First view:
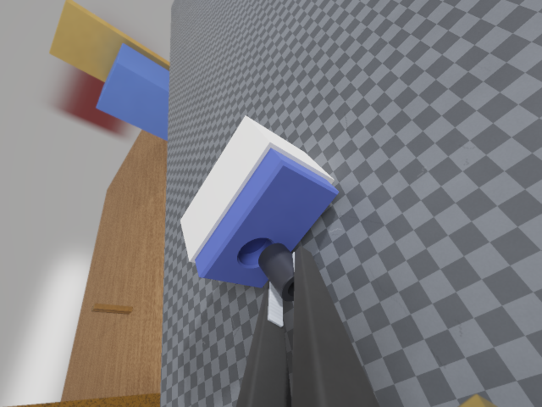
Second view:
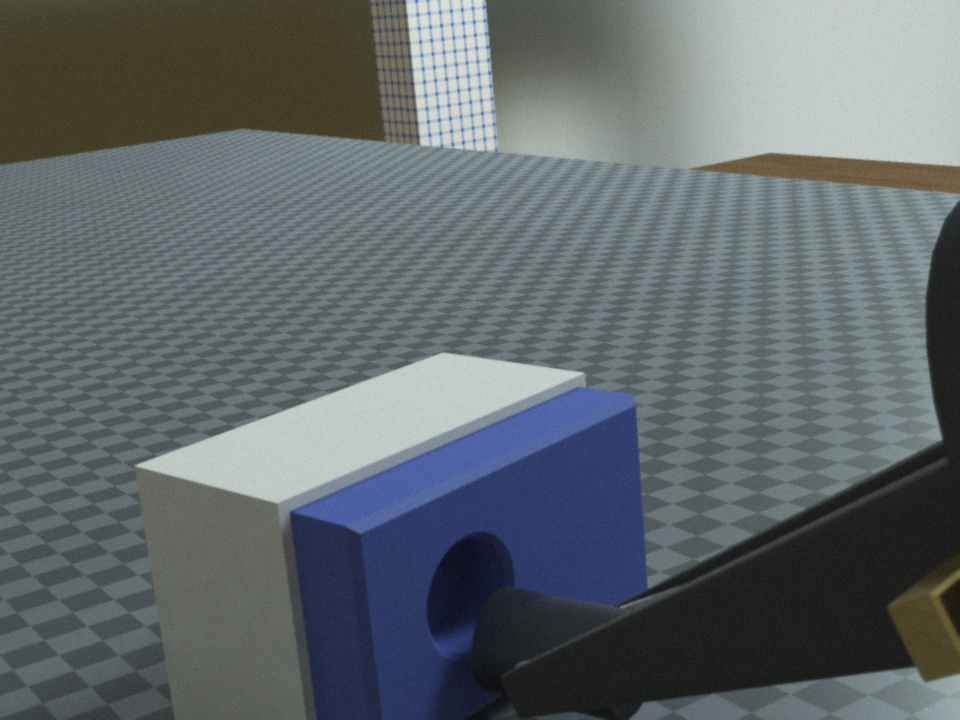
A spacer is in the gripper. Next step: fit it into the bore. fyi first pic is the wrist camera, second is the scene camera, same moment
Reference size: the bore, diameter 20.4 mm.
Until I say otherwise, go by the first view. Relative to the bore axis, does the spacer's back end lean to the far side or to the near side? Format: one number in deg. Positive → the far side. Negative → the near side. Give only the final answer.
-5
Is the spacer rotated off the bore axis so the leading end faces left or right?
Left
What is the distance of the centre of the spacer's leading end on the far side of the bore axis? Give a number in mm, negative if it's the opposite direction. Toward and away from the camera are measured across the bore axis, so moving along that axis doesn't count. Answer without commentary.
+5.4
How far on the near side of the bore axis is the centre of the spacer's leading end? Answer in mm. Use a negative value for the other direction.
-5.4
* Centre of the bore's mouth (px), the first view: (256, 253)
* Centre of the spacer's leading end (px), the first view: (273, 257)
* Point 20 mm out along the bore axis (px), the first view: (270, 281)
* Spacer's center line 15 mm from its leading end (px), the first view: (286, 273)
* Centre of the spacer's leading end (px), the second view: (500, 639)
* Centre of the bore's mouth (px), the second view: (472, 596)
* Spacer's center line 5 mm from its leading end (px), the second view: (524, 644)
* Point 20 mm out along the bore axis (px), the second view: (562, 622)
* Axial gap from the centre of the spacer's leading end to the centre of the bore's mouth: 3.1 mm
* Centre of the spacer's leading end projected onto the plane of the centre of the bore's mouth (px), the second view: (486, 635)
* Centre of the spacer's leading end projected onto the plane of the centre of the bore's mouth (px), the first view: (271, 253)
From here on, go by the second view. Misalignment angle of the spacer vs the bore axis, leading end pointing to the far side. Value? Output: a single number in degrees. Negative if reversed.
-8
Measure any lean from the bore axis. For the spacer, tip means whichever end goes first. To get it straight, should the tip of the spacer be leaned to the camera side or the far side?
Lean it 8° to the far side.
